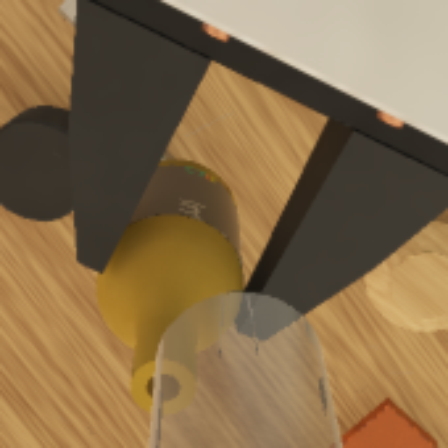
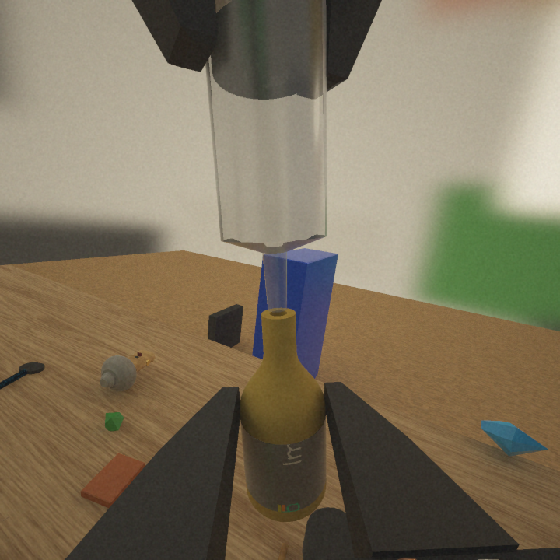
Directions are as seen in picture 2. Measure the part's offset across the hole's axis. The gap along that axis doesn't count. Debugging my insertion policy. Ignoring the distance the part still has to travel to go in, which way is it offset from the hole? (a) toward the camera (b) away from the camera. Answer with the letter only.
a
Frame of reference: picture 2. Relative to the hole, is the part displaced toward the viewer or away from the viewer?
Toward the viewer
